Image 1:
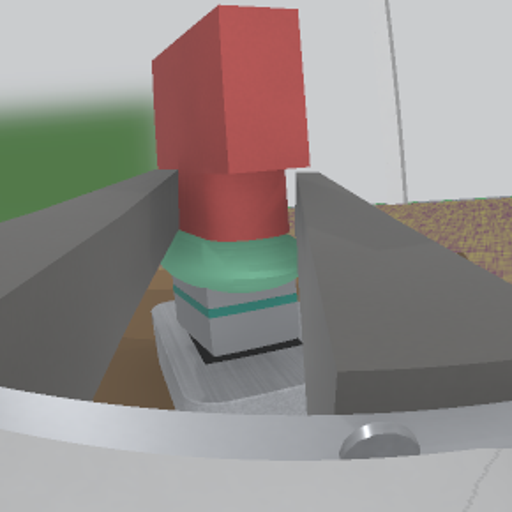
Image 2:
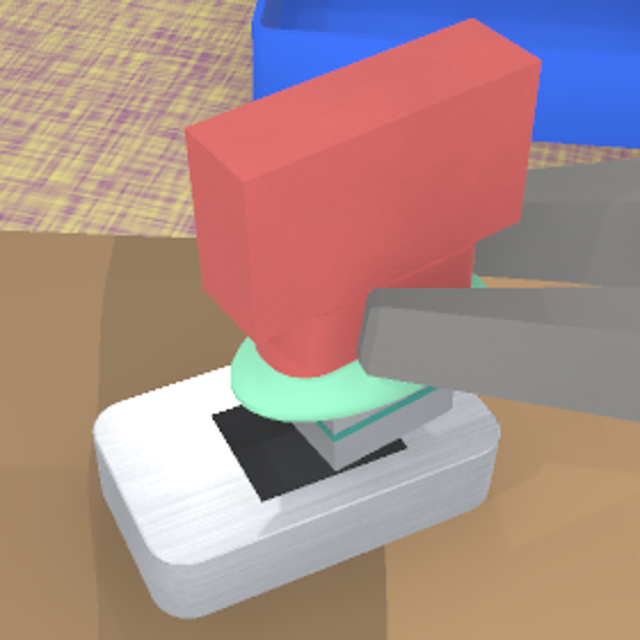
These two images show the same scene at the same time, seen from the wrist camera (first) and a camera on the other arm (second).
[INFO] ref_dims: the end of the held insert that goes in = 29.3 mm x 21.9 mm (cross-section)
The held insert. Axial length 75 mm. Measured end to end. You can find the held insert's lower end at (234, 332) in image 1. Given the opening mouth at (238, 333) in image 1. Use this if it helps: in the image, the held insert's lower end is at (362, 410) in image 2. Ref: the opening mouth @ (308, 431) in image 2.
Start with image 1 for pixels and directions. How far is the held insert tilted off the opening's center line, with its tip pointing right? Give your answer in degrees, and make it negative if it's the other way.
-1
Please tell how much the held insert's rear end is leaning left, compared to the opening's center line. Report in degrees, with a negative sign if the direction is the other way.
-1
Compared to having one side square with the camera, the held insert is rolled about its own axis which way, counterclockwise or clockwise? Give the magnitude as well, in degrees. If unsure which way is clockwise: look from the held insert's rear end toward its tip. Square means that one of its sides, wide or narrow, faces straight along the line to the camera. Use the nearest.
20° counterclockwise
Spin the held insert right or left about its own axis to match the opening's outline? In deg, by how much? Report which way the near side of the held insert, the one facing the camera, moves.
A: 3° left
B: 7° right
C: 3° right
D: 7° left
D
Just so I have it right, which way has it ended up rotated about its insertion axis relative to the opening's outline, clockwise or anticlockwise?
Anticlockwise
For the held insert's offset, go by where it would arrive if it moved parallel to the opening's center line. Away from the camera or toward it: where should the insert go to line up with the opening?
Away from it
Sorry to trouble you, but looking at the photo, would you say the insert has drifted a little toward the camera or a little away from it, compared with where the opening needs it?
toward
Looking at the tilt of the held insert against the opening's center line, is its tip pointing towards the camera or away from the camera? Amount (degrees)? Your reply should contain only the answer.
3° towards
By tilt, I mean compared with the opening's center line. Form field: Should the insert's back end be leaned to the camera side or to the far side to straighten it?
The back end should be leaned 3° to the camera side.
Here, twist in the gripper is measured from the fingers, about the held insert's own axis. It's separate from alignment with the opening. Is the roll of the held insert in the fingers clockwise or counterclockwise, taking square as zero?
counterclockwise
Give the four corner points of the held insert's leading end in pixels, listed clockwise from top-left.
(180, 325), (250, 312), (296, 338), (214, 356)
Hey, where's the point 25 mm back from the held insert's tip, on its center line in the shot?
(225, 237)
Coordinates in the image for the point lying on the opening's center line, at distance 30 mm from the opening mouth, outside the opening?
(226, 228)
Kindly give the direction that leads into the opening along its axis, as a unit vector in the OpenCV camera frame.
[0.09, 1.00, -0.01]
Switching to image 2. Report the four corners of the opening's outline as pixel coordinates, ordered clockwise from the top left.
(210, 415), (349, 367), (408, 448), (261, 502)
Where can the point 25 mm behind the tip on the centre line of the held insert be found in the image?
(364, 321)
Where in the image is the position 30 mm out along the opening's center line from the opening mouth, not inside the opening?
(312, 326)
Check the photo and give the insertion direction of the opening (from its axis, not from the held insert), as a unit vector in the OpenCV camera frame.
[-0.01, 0.68, 0.73]
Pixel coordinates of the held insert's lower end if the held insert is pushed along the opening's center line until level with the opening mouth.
(361, 426)
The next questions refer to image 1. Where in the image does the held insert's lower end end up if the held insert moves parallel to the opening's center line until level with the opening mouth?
(236, 349)
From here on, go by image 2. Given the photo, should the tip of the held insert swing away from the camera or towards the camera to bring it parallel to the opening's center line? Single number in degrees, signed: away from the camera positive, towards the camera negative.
0
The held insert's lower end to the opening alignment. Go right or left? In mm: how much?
11.1 mm left
